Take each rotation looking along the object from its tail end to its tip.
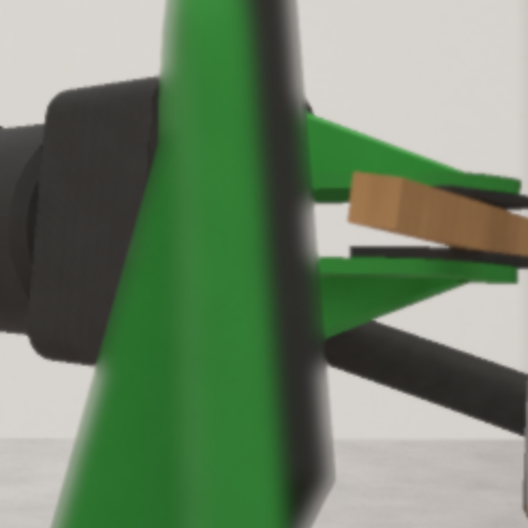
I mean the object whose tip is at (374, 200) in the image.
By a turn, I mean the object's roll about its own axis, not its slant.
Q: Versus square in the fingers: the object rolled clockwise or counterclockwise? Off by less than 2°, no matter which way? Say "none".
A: counterclockwise
